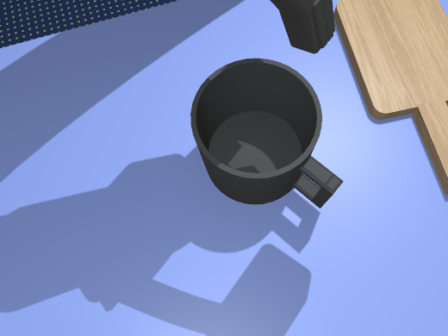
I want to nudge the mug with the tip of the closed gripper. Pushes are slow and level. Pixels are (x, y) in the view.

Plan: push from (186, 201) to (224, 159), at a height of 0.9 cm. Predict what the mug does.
It slides, and turns clockwise by about 20° (seen from above).
